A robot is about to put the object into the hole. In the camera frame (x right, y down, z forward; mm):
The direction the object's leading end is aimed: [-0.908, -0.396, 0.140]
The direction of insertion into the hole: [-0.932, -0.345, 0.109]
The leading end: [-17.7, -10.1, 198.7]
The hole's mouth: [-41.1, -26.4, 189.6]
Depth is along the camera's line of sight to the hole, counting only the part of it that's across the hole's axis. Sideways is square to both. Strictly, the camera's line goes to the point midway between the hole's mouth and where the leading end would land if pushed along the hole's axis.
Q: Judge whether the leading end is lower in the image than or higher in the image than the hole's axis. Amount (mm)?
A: lower, 7.6 mm

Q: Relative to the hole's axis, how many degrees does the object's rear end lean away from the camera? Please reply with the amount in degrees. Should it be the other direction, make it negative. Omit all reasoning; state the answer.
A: -2

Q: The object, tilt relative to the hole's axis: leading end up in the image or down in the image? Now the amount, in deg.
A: up, 3°

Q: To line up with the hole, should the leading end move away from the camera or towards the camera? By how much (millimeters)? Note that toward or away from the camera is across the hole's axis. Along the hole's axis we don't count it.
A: towards, 11.8 mm
